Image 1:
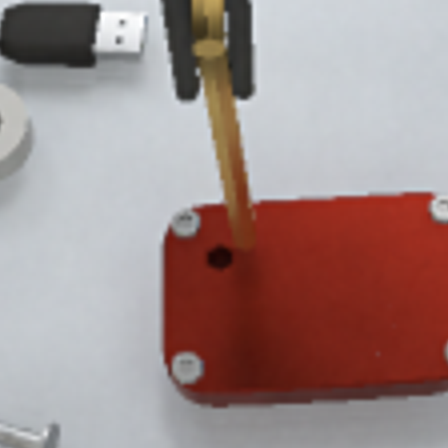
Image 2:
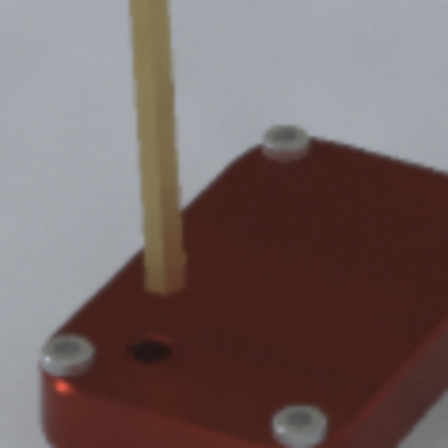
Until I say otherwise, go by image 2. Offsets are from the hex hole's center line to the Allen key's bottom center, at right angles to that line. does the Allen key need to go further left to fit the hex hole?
yes
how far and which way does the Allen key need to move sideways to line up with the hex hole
2.2 mm left
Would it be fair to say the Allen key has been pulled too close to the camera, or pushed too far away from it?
pushed
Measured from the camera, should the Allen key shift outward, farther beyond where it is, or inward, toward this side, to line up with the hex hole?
Inward
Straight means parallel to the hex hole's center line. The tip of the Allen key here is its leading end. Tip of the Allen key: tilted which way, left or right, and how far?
2° to the right
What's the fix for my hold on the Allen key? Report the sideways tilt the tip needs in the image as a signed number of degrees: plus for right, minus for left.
-2°
